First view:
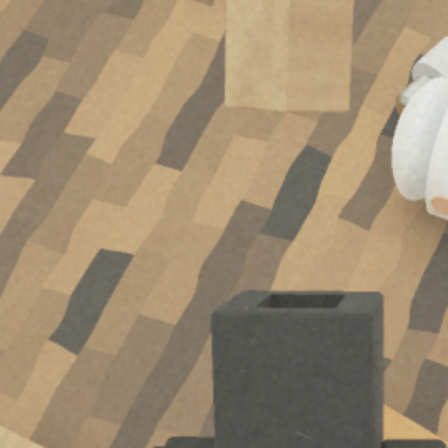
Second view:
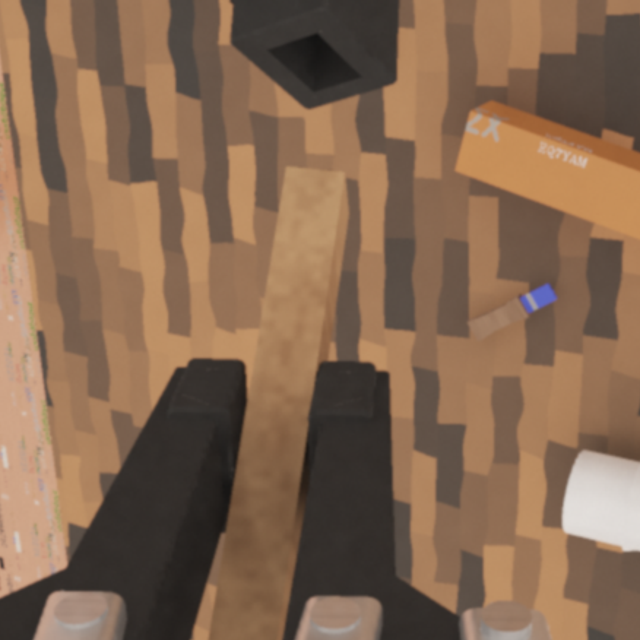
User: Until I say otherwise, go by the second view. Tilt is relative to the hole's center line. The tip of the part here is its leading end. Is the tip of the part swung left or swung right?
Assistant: It's swung right.
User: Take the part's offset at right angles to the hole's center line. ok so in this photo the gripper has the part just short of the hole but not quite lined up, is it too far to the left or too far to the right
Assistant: too far to the right
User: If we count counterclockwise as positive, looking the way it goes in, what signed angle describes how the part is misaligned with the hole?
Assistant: -29°
